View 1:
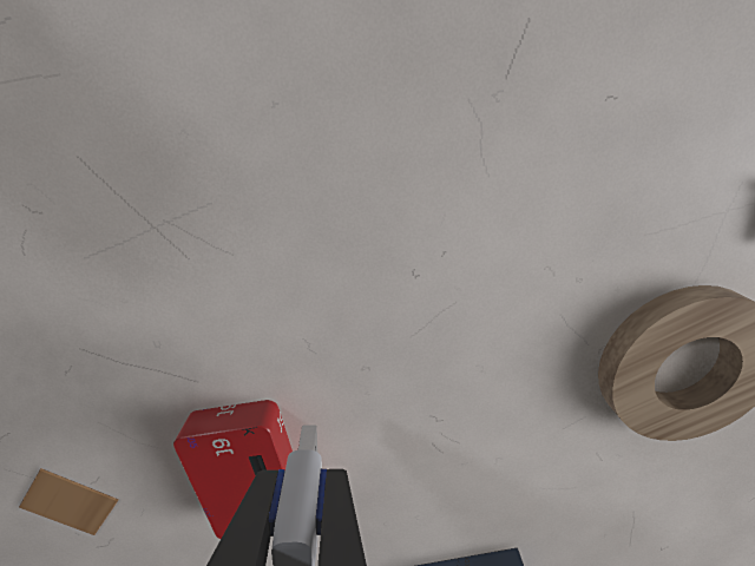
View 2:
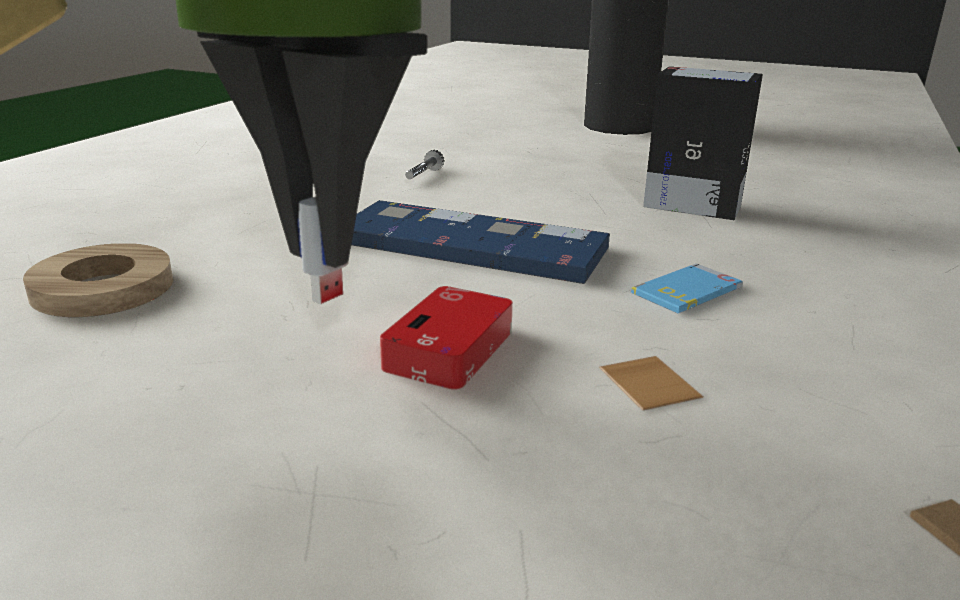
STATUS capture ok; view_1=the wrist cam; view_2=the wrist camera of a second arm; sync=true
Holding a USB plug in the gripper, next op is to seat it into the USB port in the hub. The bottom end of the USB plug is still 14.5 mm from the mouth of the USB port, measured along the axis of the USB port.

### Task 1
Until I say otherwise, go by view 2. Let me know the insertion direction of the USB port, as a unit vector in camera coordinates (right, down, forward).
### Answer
[-0.02, 0.90, 0.43]
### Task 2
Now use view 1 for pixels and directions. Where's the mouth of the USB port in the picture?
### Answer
(259, 468)
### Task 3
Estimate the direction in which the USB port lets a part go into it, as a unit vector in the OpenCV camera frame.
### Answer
[-0.05, -0.40, 0.92]
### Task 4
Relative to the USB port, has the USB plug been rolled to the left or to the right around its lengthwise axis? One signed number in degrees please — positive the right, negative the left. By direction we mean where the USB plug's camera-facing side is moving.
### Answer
11
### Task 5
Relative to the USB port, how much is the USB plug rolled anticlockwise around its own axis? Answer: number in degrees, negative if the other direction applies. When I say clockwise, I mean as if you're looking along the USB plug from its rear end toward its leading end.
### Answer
-11
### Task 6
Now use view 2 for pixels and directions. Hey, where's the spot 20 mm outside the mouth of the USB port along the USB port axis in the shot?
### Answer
(418, 274)
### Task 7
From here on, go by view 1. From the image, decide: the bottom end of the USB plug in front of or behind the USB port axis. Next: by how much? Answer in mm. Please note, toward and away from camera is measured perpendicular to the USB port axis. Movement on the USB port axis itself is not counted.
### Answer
In front, 31.4 mm
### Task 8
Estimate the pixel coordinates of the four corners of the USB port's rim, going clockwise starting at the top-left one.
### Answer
(248, 456), (261, 454), (270, 479), (257, 481)
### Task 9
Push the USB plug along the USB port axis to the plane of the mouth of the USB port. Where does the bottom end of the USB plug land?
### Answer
(315, 408)
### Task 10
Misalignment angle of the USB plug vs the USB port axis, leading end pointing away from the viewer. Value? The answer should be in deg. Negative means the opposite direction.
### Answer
-1
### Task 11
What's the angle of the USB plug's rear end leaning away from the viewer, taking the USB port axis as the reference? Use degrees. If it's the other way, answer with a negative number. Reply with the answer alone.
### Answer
1
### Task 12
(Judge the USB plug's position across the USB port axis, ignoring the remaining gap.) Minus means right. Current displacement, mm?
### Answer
-14.3 mm
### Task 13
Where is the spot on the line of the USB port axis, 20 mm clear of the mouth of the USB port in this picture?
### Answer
(244, 517)
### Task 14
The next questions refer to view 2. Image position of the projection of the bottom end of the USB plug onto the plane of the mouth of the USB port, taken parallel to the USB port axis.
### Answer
(330, 332)
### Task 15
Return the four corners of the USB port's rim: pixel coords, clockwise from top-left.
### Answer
(406, 326), (421, 313), (431, 316), (417, 329)
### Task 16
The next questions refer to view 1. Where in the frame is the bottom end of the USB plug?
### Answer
(310, 439)
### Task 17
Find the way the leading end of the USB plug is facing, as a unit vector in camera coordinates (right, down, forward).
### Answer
[-0.06, -0.43, 0.90]
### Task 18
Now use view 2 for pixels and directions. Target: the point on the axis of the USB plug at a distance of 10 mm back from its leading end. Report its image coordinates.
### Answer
(326, 273)
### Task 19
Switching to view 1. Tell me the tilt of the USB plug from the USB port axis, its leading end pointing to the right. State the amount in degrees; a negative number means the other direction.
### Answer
-1
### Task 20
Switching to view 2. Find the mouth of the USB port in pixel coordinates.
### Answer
(419, 321)
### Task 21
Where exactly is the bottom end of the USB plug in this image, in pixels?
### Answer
(328, 298)
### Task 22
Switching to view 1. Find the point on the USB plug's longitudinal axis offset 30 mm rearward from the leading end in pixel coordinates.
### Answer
(297, 532)
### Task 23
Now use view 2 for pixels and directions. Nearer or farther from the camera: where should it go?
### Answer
farther
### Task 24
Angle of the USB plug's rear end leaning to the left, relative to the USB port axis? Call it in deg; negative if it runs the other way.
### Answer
-1
